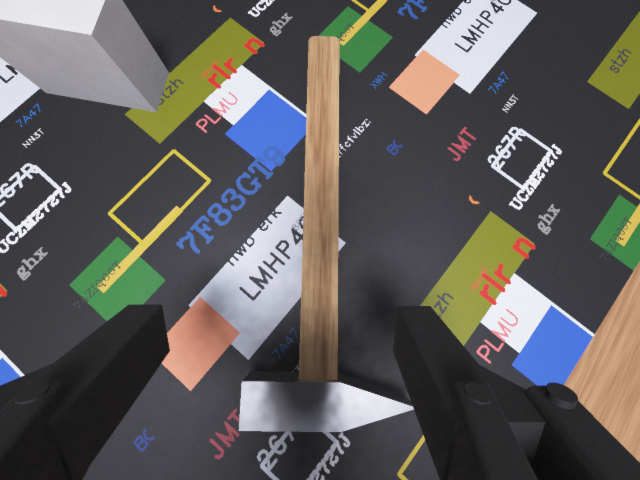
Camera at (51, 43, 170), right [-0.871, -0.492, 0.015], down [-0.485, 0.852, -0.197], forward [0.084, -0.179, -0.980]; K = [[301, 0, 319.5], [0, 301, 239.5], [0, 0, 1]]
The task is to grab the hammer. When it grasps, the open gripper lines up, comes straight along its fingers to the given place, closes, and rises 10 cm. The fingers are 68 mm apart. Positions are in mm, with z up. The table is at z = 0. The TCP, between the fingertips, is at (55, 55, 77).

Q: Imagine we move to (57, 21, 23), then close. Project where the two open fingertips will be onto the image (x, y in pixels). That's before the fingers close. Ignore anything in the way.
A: (256, 253) and (394, 254)

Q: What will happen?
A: The fingers miss it, and close on air.
